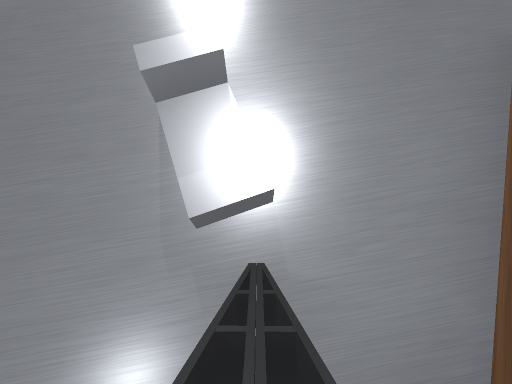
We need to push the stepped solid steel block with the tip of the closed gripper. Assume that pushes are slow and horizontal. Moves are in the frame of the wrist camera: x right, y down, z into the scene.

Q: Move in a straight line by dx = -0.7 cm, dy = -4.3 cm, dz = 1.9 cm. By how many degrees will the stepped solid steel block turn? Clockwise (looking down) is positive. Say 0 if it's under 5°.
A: -6
